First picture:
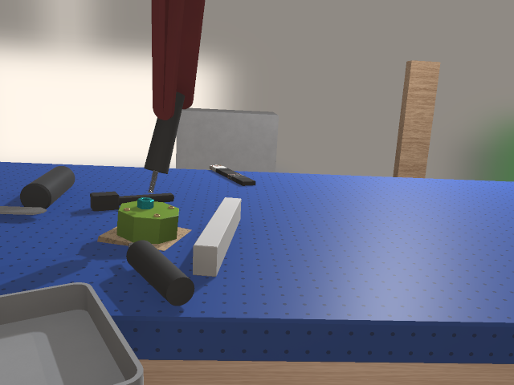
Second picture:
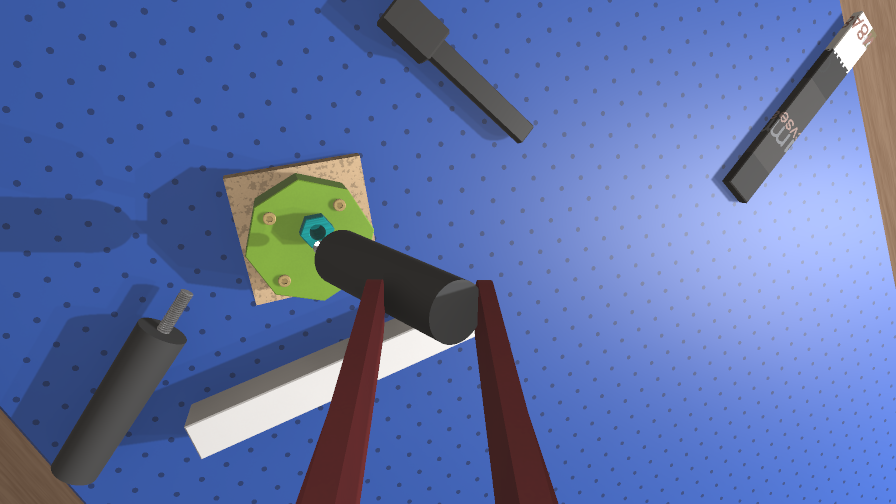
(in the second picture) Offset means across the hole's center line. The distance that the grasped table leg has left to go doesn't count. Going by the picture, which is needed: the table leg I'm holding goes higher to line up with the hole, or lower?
higher
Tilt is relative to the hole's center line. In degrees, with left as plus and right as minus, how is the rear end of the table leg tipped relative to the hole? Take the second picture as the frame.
-18°
